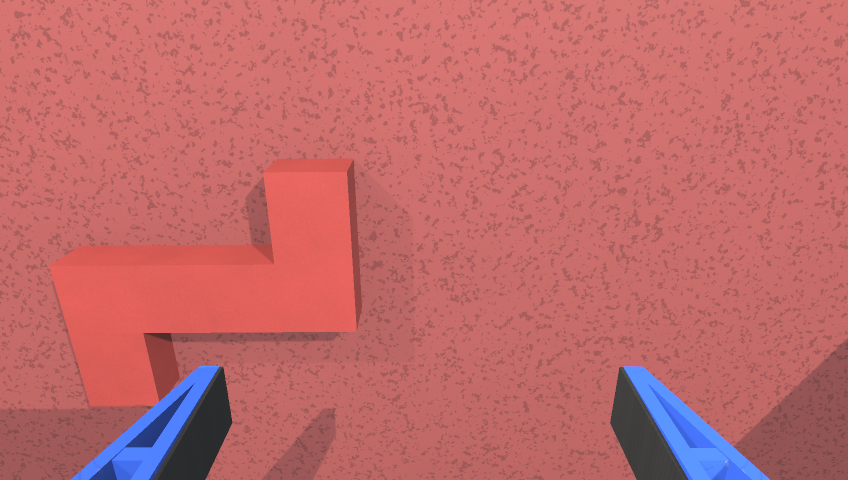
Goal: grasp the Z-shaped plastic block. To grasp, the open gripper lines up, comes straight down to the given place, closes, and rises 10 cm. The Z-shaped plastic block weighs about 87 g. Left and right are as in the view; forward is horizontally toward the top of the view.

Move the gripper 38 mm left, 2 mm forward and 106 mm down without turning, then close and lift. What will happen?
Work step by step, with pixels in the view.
Open fingertips: [220, 203] and [414, 203]
Their height above the table: 10 mm
Way in: clear.
The fingers overlap it by 10 mm from their tips.
Width at the pads: 27 mm
Once gripped, the pads press on it head-on.
Weight: about 87 g
Center of mass: [216, 288], 54 mm horizontally from the middle of where it's gripped
The pads can hold that.
Answer: It's held firmly, and lifts cleanly.
